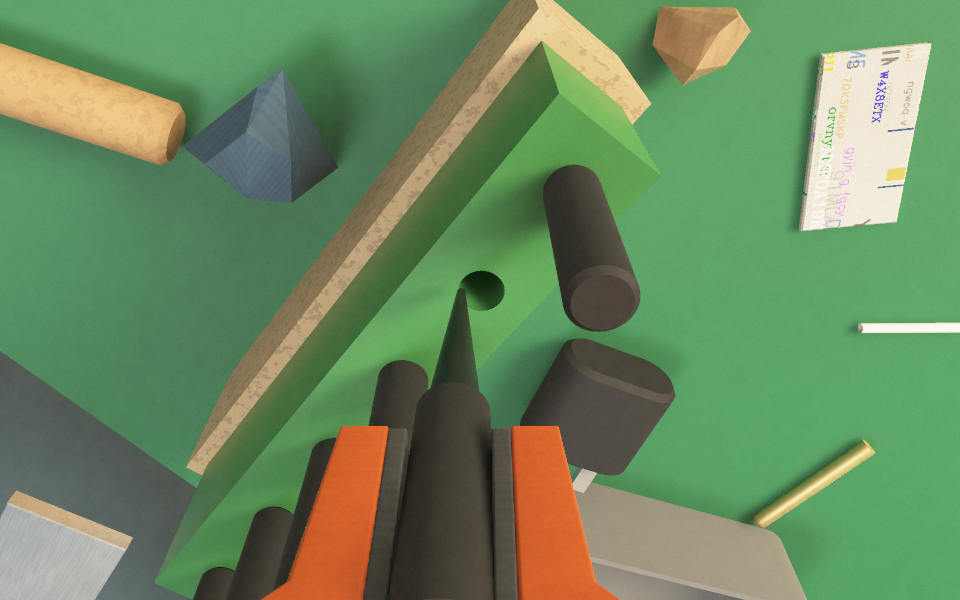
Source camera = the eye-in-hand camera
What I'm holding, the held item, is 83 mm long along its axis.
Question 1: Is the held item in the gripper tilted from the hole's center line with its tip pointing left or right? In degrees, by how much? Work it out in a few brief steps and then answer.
Tip at [461, 291]
50 mm back along its center line: [451, 444]
If it were straight, that would be at [453, 470]
The difference has a component of 2.2 px left
At about 7.15 px/mm, that's 2.2 / 7.15 = 0.3 mm
Its tail end leans asin(0.3 / 50) = 0° that way
=> 0°
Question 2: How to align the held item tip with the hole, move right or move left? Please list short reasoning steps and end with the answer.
Tip at [461, 291], hole at [481, 291]
Gap along the axis ≈ 3.2 mm
Pushed straight in, it lands at [461, 284]
Its miss has a component of 20.1 px left
Scale that way ≈ 4.91 px/mm
Offset = 20.1 / 4.91 = 4.1 mm
=> right
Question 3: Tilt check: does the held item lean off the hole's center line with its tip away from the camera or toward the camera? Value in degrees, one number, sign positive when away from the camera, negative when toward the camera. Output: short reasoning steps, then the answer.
If it were straight, the held item would be seen about 30° from end-on
It's seen about 25° from end-on
Its tail end leans 30 - 25 = 5° toward the camera, so its tip points away from the camera
=> +5
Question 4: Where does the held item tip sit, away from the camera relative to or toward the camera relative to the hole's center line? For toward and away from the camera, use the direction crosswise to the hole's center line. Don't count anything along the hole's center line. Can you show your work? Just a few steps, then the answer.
Tip at [461, 291], hole at [481, 291]
Gap along the axis ≈ 3.2 mm
Pushed straight in, it lands at [461, 284]
Its miss has a component of 6.7 px toward the camera
Scale that way ≈ 4.26 px/mm
Offset = 6.7 / 4.26 = 1.6 mm
=> toward
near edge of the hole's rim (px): [482, 270]
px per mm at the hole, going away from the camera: 4.2
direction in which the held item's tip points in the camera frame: [0.00, -0.43, 0.90]
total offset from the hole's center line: 4.4 mm
